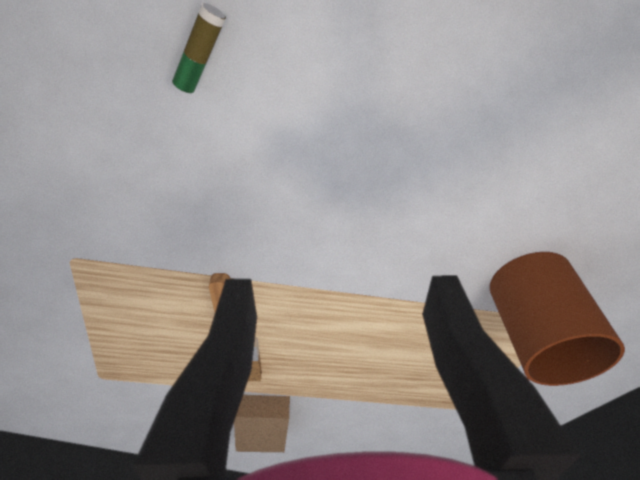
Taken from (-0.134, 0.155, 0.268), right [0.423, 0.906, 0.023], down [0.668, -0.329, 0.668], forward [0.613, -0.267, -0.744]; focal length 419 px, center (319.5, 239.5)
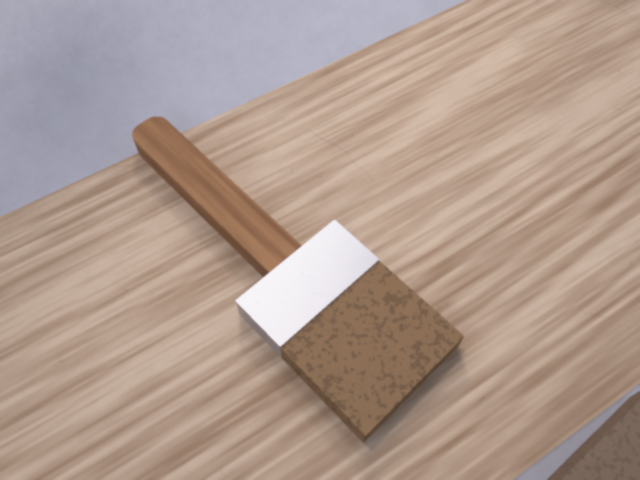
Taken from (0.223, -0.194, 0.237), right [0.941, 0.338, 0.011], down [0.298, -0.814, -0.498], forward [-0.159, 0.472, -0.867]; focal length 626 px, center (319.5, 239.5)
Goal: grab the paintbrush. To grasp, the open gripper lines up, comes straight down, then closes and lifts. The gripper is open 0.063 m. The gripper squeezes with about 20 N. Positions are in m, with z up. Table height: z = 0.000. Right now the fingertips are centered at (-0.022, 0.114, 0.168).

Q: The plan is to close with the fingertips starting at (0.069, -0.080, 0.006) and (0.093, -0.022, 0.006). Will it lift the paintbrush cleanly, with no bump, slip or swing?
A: Yes.
